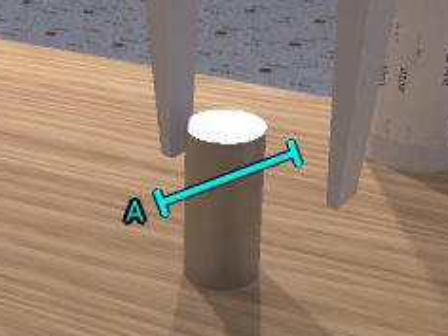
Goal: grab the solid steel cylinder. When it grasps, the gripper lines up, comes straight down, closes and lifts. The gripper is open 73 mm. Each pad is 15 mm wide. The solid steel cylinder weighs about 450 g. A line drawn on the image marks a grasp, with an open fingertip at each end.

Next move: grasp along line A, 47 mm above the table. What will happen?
It's held firmly, and lifts cleanly.
